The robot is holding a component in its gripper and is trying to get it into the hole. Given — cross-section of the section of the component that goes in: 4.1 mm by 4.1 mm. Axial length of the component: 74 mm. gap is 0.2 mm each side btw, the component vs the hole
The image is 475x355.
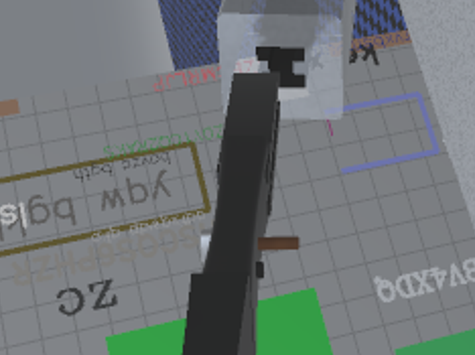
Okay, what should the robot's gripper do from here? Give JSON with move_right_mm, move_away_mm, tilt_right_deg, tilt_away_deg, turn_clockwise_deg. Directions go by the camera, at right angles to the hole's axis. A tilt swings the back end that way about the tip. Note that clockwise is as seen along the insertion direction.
{"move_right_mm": 1.7, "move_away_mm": 0.4, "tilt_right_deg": -3, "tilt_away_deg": 7, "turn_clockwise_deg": 1}
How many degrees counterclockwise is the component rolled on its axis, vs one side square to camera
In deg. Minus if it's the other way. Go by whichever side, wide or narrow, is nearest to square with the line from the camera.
9
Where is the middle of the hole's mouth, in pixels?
(280, 67)
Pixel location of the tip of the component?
(257, 91)
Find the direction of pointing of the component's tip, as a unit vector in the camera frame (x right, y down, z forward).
[-0.02, -0.39, 0.92]
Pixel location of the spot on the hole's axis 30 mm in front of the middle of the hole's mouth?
(237, 282)
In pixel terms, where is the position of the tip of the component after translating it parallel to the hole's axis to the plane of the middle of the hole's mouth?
(264, 60)
